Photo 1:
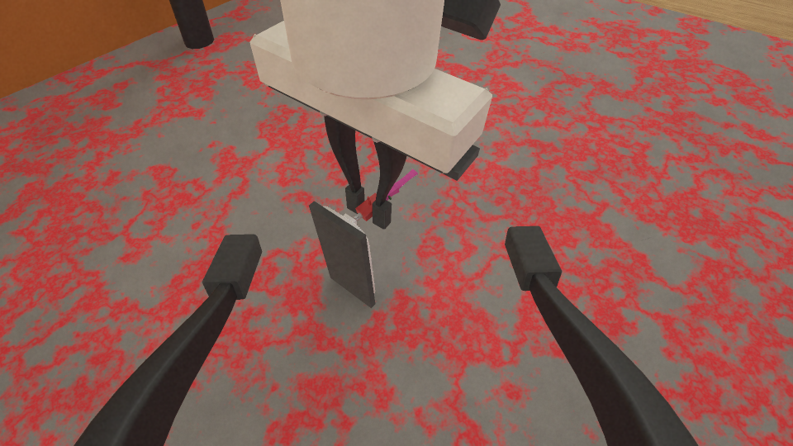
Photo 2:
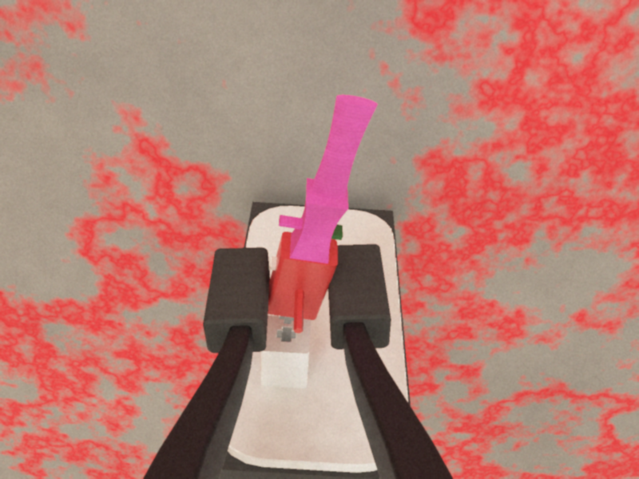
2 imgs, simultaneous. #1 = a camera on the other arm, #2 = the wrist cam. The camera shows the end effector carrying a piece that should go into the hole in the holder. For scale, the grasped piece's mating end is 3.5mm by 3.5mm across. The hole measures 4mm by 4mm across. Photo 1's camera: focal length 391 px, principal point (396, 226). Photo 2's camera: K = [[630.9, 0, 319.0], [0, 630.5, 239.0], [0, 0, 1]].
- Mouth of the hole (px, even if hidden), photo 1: (351, 221)
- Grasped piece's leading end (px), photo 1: (355, 219)
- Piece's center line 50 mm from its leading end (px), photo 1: (408, 176)
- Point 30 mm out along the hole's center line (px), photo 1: (380, 195)
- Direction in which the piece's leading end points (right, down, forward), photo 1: [-0.73, 0.62, -0.28]
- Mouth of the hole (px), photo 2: (286, 333)
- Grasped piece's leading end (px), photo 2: (287, 317)
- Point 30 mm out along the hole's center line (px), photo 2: (289, 224)
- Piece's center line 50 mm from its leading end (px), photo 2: (345, 135)
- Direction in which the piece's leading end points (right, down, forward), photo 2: [-0.22, 0.64, 0.73]
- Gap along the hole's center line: 3.7 mm
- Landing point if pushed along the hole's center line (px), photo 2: (287, 329)
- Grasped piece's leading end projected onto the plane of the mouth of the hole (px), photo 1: (351, 222)

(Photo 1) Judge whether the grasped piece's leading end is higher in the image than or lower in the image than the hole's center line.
Lower

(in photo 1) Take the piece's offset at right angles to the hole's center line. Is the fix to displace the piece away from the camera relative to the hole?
No

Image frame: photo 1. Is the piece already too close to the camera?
No

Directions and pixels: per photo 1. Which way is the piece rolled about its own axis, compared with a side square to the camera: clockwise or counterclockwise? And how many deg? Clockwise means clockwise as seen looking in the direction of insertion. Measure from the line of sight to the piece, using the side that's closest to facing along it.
Can't tell exactly from this view: somewhere between 61° clockwise and 29° counterclockwise. I'd look again from closer, or from another side.

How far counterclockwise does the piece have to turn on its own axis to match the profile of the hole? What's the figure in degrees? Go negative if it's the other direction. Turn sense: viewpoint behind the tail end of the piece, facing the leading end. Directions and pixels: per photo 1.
-3

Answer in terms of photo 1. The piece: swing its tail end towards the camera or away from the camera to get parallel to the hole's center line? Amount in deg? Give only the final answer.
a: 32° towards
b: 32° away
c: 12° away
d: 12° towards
c

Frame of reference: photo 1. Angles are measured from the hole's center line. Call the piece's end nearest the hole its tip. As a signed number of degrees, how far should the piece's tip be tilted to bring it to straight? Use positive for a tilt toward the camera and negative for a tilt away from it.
+12°

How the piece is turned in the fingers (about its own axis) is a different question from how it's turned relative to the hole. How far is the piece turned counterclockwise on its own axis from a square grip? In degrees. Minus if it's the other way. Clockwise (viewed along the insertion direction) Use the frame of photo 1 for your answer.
-2
